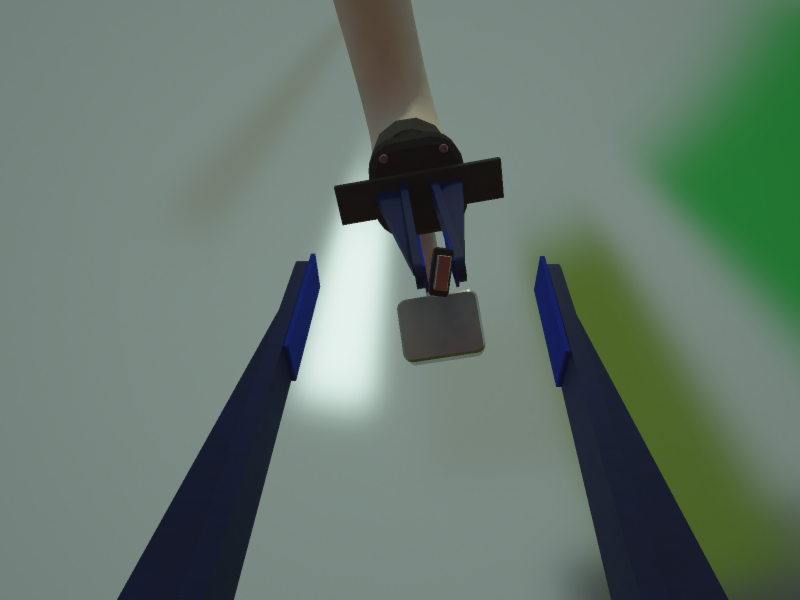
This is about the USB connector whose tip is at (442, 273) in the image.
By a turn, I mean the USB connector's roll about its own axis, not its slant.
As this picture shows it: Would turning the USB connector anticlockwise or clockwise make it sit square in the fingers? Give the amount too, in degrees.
16.6° anticlockwise
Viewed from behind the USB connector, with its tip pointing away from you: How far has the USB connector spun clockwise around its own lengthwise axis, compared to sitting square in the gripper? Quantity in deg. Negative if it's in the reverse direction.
-16.6
